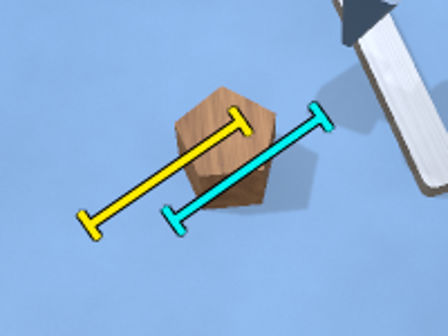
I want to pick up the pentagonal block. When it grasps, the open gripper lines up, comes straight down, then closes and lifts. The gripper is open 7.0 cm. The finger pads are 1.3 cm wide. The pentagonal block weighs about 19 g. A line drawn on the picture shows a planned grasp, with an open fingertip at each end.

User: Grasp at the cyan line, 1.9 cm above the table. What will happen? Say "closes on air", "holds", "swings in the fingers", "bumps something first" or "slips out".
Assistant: holds
